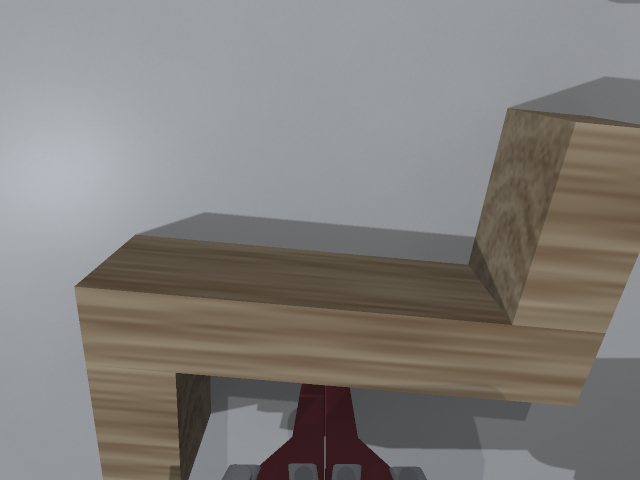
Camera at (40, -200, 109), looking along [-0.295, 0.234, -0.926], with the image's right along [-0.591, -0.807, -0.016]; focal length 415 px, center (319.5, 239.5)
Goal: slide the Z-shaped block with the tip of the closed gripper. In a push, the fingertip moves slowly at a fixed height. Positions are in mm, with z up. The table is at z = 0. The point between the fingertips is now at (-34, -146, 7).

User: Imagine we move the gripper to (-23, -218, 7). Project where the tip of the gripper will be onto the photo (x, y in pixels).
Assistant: (520, 237)

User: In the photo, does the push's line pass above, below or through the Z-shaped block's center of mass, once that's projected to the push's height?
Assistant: Below it

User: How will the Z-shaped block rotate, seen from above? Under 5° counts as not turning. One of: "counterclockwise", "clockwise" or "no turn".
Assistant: counterclockwise

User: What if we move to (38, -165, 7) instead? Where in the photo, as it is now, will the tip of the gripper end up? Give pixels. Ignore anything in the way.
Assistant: (216, 171)

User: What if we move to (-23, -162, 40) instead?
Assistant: (353, 429)

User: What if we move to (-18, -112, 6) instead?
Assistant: (209, 403)
